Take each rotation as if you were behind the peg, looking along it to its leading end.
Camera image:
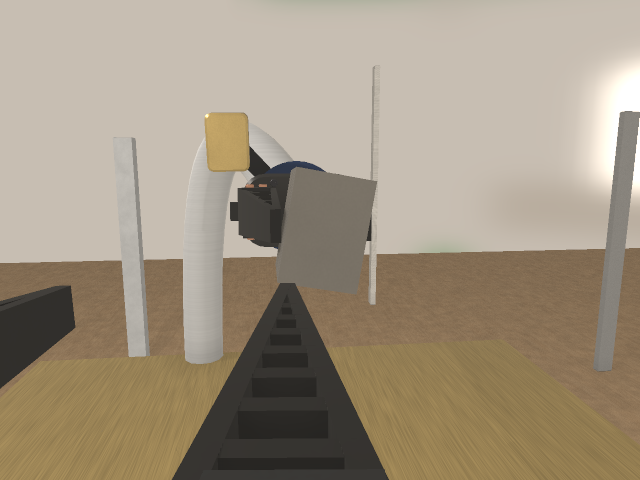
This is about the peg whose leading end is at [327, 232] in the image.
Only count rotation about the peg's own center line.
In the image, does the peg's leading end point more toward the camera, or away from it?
toward
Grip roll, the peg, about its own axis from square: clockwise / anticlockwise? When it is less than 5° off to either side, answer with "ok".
anticlockwise
